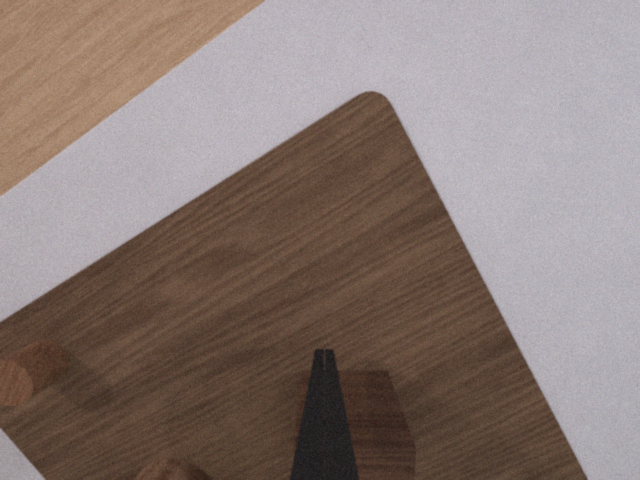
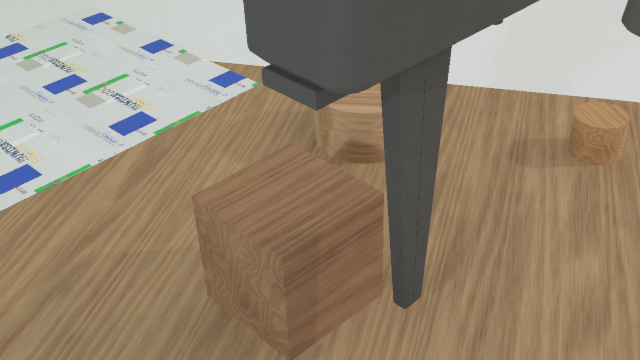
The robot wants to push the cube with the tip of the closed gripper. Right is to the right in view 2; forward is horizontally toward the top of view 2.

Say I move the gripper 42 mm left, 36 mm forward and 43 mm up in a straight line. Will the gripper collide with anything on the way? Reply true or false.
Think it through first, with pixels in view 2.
Path of the gripper's tip: (407, 301) to (301, 167)
Height above the table: 23 mm to 66 mm
After 31 mm, a finger hits the cube at (343, 216).
Answer: true
